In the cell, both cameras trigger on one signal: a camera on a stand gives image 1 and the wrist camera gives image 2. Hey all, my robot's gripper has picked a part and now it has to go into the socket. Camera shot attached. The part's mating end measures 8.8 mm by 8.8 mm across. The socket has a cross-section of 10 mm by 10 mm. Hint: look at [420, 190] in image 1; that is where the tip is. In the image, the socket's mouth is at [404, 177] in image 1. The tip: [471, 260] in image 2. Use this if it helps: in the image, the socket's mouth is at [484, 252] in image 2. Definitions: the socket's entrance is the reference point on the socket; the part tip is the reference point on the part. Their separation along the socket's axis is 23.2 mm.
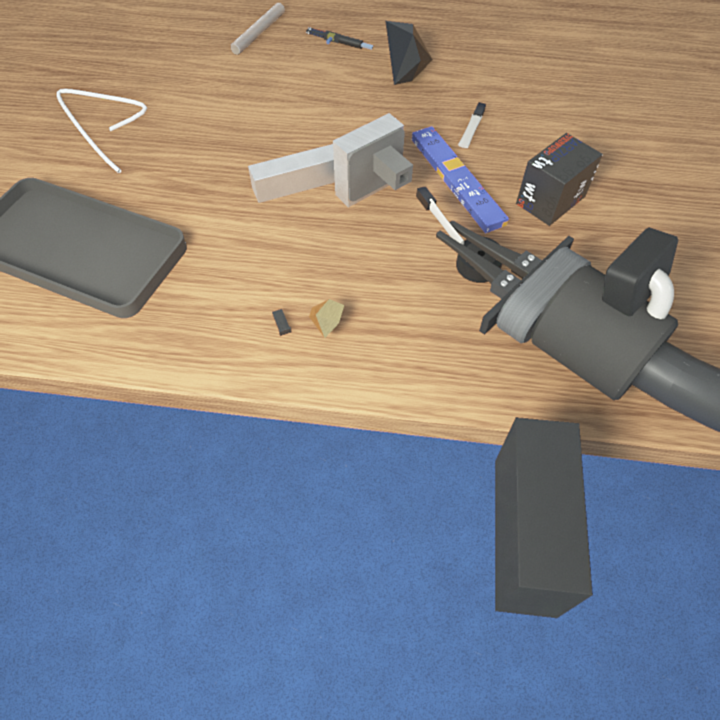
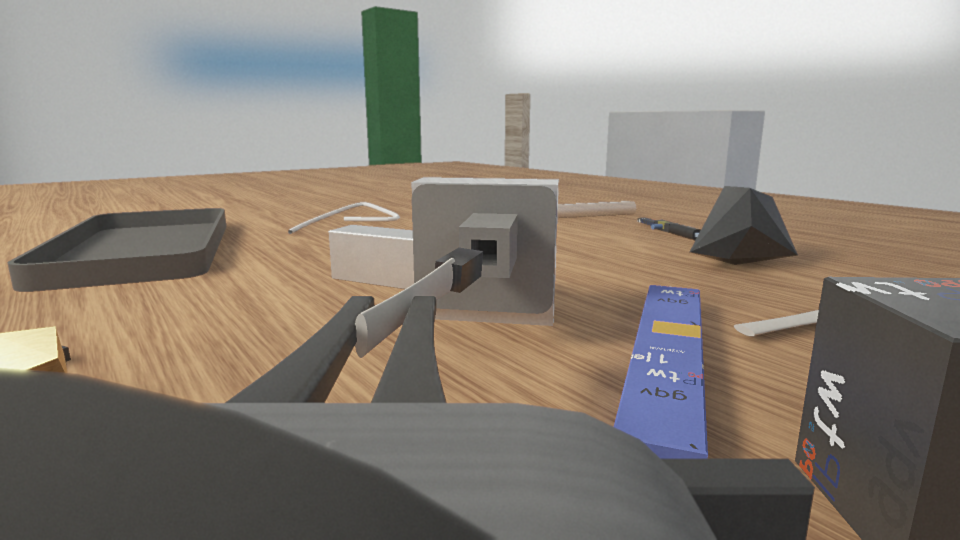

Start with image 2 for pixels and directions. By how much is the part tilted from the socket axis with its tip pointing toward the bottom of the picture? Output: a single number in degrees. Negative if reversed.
0
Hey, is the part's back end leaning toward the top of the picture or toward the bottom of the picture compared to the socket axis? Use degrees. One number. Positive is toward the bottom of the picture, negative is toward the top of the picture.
0
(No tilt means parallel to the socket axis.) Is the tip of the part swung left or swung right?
It's swung right.
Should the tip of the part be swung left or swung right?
It should be swung left.
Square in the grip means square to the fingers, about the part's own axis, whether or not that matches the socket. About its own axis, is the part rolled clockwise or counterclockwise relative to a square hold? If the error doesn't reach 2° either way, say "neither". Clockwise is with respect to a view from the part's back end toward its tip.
clockwise
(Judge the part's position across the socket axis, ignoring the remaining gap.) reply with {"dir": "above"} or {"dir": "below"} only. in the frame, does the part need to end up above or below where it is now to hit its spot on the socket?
{"dir": "below"}
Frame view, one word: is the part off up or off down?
up
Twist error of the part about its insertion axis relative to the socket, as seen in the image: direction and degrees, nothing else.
clockwise 4°
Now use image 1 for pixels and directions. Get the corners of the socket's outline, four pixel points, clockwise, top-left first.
[400, 175], [408, 171], [407, 179], [399, 184]
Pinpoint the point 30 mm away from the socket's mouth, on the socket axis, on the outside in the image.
[425, 196]
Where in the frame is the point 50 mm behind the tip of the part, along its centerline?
[448, 228]
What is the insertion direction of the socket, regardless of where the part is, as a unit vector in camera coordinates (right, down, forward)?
[-0.61, -0.68, 0.41]
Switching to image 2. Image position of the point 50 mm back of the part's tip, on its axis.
[404, 306]
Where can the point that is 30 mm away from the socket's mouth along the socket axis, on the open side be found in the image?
[470, 273]
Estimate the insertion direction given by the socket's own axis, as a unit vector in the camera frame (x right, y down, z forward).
[0.16, -0.24, 0.96]
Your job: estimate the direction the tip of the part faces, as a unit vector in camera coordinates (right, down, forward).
[0.34, -0.24, 0.91]
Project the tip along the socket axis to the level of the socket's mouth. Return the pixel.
[482, 245]
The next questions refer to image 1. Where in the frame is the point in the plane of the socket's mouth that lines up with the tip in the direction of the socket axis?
[403, 175]
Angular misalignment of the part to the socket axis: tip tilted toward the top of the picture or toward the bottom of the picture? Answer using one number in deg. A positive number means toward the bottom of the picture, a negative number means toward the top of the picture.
-9
